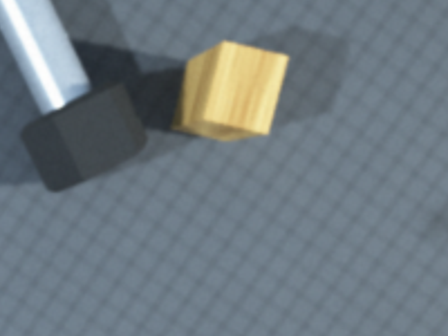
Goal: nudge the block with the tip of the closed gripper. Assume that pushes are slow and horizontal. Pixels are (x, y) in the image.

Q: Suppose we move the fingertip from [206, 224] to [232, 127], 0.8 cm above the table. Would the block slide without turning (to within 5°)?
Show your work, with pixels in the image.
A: In the image, it goes mostly up.
The center of mass is at [225, 95]. Projected to the push's height, it's at [214, 99].
The push's line passes right of the center of mass.
Pushing up, right of the center of mass, turns it counterclockwise.
Answer: No
